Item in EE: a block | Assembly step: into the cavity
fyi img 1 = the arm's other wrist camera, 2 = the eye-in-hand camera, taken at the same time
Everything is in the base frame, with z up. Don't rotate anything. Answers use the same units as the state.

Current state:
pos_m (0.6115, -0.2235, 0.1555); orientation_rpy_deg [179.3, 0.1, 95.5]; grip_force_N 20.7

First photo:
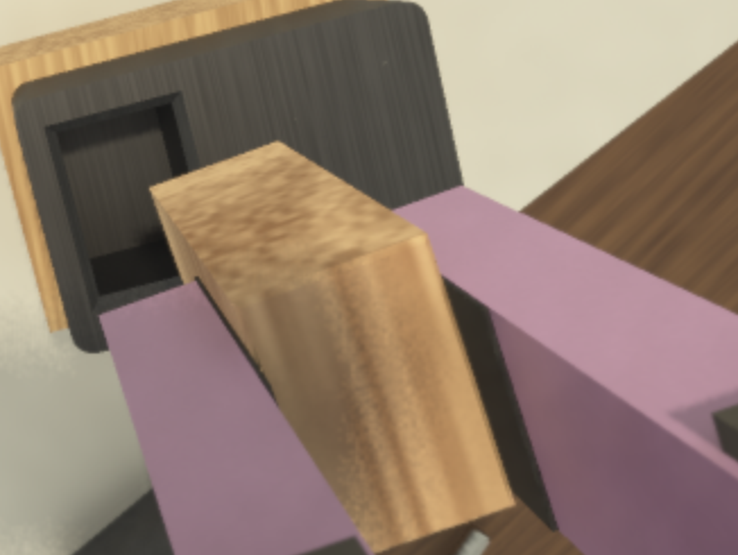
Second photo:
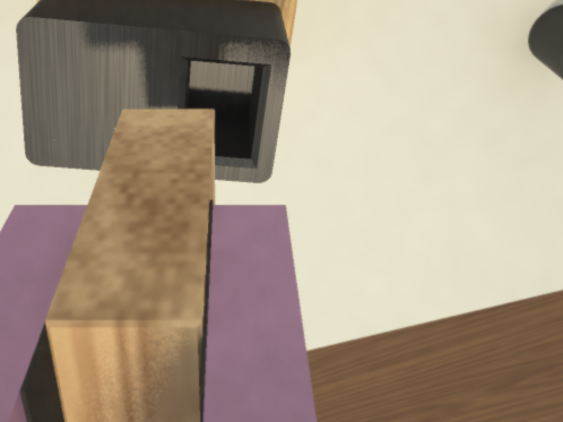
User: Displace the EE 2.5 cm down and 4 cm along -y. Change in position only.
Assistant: (0.0000, -0.0400, -0.0250)
